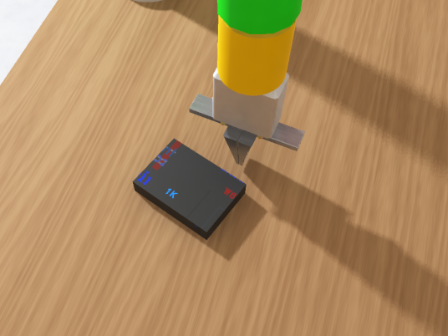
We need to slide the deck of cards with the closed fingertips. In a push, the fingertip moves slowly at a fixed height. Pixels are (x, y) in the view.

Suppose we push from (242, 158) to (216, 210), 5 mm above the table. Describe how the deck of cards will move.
It slides, and turns clockwise by about 40° (seen from above).
